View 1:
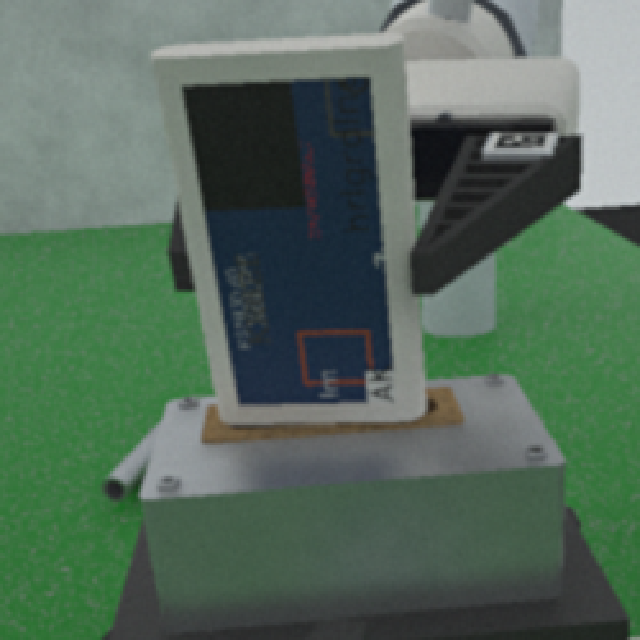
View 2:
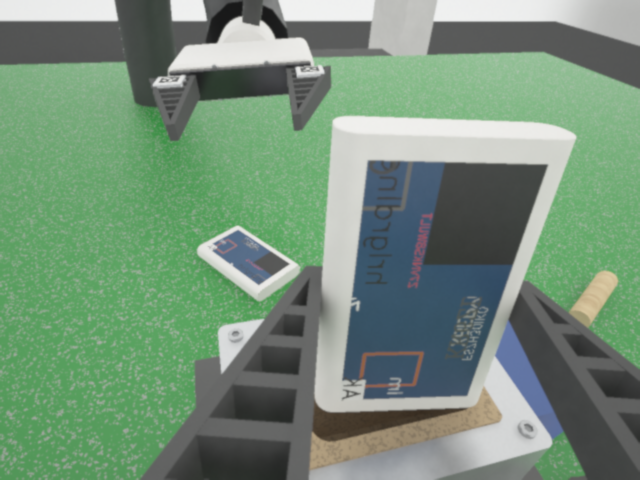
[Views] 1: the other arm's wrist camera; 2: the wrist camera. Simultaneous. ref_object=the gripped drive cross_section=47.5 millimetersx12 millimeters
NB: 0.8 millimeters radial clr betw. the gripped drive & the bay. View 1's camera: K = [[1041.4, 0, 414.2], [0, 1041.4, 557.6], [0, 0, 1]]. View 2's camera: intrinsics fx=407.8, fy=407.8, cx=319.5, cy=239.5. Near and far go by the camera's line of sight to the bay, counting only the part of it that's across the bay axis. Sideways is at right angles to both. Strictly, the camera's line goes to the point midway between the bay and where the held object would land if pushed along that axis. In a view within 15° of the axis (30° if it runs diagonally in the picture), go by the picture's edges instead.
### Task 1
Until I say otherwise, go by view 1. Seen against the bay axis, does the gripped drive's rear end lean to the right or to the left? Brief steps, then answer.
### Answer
Tip at [322, 411]
50 mm back along its center line: [295, 190]
If it were straight, that would be at [302, 182]
The difference has a component of 7.8 px to the left
At about 4.91 px/mm, that's 7.8 / 4.91 = 1.6 mm
Its rear end leans asin(1.6 / 50) = 2° that way, so its tip points to the right
Answer: left
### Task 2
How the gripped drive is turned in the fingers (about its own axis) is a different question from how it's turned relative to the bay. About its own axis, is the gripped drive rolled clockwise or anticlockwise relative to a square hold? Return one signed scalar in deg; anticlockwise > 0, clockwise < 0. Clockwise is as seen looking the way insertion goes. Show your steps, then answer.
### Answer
Across its tip, its midline runs from [221, 413] to [426, 409]
Square in the fingers, that would run from [225, 407] to [424, 415]
So it's rolled about 7° anticlockwise
Answer: 7
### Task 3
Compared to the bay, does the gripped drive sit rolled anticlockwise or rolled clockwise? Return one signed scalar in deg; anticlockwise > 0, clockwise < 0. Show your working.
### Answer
Across its tip, its midline runs from [221, 413] to [426, 409]
Matched to the bay, that would run from [219, 422] to [425, 400]
So it's rolled about 11° clockwise
Answer: -11
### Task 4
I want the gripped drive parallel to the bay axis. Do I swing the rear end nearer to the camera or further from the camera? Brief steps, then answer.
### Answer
If it were straight, the gripped drive would be seen about 70° from end-on
It's seen about 62° from end-on
Its rear end leans 70 - 62 = 8° nearer to the camera, so its tip points further from the camera
Answer: further
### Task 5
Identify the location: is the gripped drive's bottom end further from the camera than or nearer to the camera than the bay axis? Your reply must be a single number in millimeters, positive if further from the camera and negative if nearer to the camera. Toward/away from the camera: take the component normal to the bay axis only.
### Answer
-2.3
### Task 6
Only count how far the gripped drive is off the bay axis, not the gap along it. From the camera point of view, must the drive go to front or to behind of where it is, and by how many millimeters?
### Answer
To behind, 2.3 mm
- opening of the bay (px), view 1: [331, 411]
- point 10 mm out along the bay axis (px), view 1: [328, 370]
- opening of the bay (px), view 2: [392, 402]
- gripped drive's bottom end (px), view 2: [396, 392]
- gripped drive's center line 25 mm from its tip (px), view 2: [410, 327]
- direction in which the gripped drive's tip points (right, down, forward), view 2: [-0.05, 0.86, 0.50]
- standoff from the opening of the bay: 1.1 mm
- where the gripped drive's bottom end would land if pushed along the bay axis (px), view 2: [395, 394]
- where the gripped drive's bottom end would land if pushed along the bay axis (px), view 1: [323, 415]
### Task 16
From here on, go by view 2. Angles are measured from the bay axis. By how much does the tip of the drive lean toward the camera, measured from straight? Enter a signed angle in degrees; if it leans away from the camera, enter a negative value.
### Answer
7°
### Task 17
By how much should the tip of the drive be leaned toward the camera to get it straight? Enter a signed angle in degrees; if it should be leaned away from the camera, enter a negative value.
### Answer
-7°
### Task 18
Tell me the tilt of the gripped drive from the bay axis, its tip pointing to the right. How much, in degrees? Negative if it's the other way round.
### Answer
3
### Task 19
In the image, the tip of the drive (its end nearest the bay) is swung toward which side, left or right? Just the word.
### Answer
right
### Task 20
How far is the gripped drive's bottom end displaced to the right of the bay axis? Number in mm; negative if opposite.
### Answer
0.2
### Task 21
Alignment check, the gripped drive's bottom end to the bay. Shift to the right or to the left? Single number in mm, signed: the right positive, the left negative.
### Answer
-0.2
